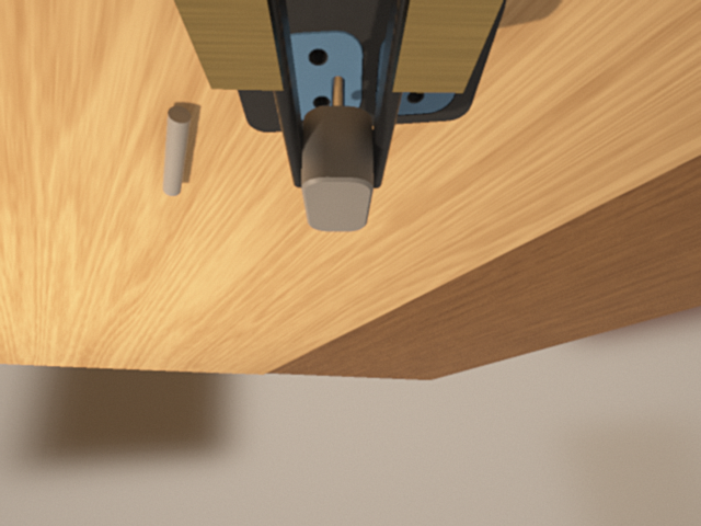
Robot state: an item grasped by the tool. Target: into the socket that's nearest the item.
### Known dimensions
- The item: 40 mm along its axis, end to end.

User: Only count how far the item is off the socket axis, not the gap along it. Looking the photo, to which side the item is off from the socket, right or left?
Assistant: Right
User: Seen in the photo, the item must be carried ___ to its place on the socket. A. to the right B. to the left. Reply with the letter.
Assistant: B
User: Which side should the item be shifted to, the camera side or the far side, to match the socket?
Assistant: The far side, 1 mm.
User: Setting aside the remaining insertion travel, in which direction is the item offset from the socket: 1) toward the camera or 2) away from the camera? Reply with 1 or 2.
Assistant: 1
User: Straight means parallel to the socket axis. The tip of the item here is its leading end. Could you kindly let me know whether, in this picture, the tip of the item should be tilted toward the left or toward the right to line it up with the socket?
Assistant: The tip should be tilted toward the left.
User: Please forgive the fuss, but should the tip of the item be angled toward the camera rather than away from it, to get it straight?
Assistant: No
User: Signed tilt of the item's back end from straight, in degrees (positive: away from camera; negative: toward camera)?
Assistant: +9°
